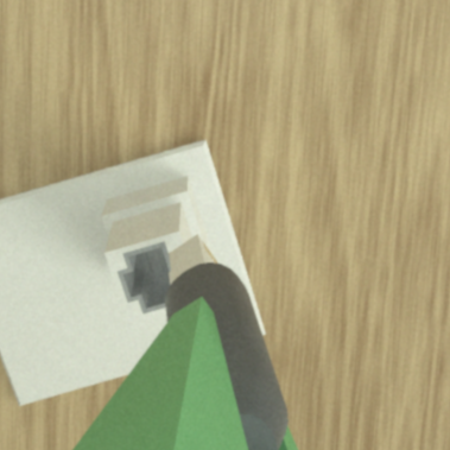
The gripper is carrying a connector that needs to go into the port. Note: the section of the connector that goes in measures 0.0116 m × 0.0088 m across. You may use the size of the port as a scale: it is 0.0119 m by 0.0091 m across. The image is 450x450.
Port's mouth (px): [153, 278]
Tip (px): [199, 265]
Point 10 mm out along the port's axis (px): [150, 301]
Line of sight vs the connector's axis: 25°
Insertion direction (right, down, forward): [-0.05, -0.19, 0.98]
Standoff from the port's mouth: 8 mm
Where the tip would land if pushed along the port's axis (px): [199, 248]
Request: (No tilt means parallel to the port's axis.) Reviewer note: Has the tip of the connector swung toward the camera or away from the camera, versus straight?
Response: The tip has swung 2° away from the camera.
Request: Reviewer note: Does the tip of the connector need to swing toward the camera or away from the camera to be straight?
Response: The tip needs to swing 2° toward the camera.
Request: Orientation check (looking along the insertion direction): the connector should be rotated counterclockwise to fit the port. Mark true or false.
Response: False
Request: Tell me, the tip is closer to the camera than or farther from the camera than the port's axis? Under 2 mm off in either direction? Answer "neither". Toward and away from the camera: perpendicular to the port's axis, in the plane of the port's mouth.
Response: Closer
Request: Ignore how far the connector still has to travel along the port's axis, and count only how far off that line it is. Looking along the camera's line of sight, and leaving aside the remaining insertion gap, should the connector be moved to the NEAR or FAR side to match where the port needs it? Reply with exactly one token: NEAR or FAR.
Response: FAR
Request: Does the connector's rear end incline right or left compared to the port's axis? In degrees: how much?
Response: 5° right
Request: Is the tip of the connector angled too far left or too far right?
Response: Too far left
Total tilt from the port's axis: 6°
